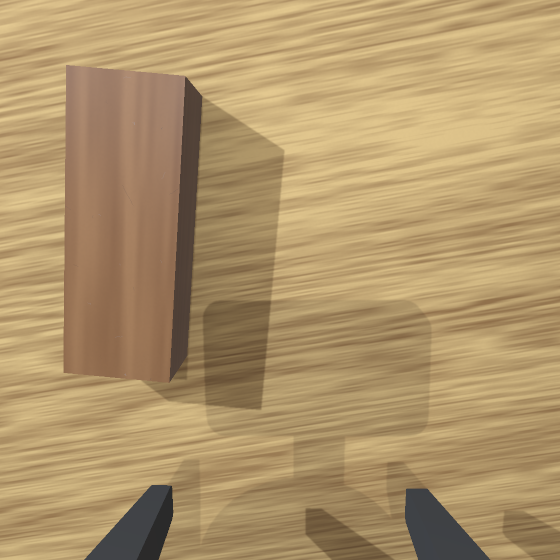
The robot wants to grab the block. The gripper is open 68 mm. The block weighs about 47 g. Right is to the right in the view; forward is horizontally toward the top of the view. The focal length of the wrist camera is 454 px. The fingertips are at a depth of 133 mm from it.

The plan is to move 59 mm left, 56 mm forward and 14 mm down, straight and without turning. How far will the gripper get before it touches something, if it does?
All the way
